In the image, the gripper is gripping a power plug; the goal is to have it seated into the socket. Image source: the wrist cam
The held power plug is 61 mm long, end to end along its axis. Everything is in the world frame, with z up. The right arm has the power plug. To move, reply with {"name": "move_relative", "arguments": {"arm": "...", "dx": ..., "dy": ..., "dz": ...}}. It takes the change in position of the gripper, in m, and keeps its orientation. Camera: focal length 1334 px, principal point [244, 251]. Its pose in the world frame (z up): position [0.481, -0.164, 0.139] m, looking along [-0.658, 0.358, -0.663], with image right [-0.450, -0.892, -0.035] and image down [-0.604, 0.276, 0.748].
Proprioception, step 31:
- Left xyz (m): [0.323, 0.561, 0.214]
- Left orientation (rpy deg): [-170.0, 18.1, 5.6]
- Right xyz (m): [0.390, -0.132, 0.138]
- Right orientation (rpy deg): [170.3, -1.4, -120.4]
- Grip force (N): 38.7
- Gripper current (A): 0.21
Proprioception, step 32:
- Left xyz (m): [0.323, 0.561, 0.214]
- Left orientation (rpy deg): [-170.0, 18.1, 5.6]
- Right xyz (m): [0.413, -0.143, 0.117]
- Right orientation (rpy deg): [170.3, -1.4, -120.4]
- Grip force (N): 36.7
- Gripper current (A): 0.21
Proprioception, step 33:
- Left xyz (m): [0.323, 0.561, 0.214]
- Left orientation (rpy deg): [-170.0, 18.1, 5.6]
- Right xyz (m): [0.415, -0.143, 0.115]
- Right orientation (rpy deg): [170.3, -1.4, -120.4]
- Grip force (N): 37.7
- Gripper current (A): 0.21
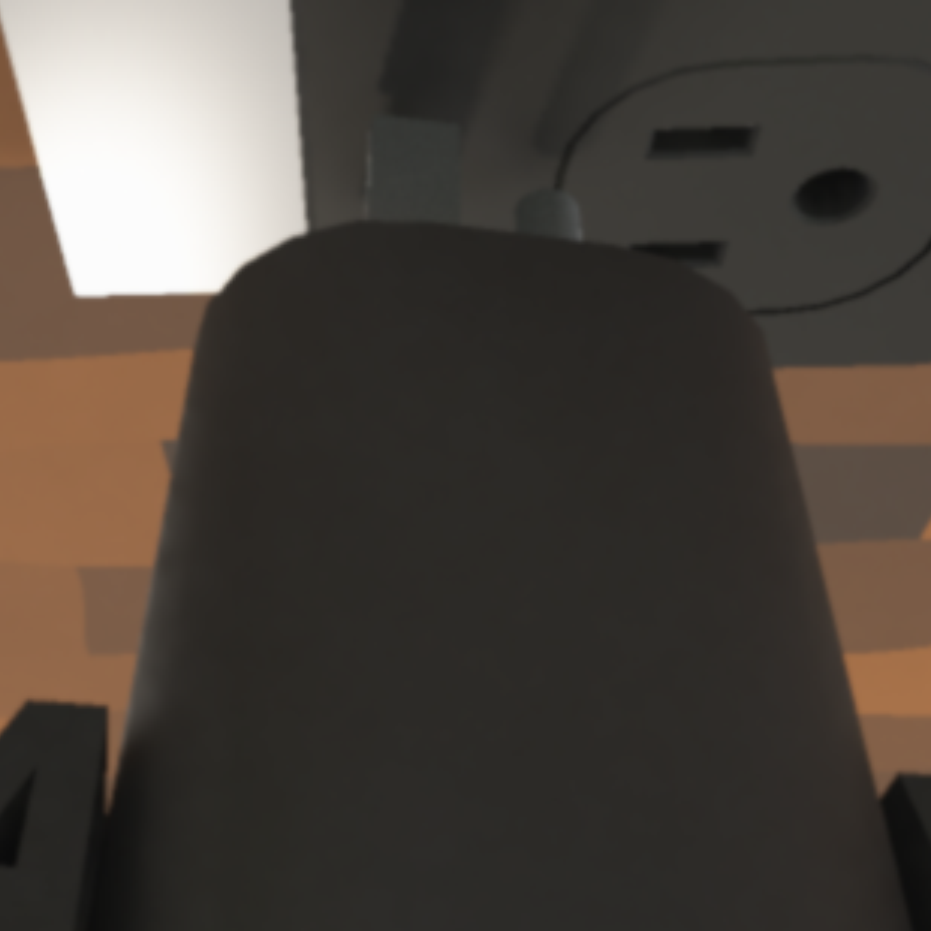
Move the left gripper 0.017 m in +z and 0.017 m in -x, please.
{"name": "move_relative", "arguments": {"arm": "left", "dx": -0.017, "dy": 0.000, "dz": 0.017}}
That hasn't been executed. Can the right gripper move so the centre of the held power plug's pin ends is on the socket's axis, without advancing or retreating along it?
{"name": "move_relative", "arguments": {"arm": "right", "dx": -0.012, "dy": -0.019, "dz": 0.000}}
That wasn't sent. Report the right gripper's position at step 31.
[0.390, -0.132, 0.138]
